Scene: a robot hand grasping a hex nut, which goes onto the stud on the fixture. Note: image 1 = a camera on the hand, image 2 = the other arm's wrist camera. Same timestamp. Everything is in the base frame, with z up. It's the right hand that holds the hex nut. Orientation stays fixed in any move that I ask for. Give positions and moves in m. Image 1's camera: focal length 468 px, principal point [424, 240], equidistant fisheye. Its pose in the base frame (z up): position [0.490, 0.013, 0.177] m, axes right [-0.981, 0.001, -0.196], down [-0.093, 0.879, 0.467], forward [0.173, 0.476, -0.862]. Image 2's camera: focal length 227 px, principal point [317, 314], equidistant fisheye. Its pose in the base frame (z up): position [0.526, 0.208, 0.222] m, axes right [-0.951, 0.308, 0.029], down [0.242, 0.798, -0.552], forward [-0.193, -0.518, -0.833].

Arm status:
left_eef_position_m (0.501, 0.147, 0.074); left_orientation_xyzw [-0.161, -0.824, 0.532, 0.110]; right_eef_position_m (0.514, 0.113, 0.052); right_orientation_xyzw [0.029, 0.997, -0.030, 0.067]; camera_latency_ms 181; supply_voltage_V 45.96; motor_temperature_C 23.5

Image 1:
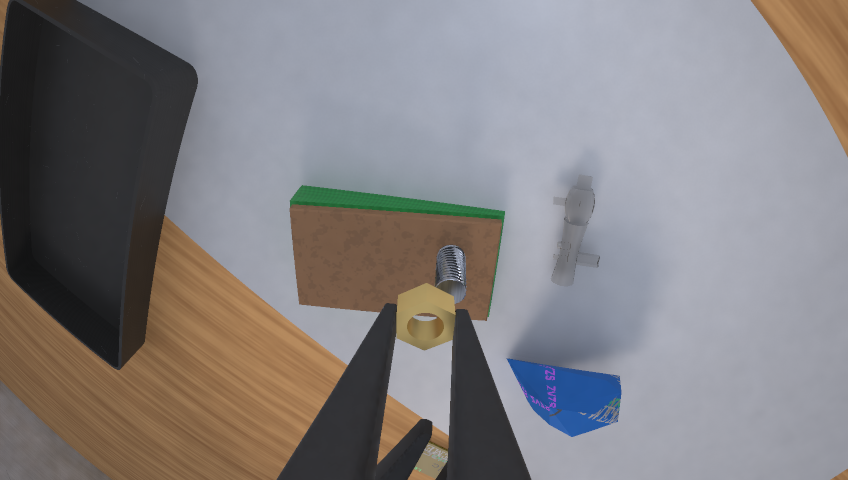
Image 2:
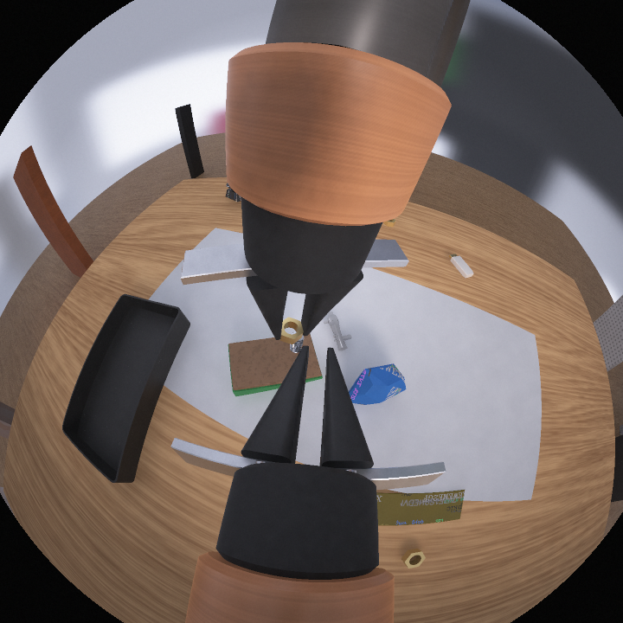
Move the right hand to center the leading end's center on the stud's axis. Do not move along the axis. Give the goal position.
(0.506, 0.112, 0.051)
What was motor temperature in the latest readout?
23.5 C
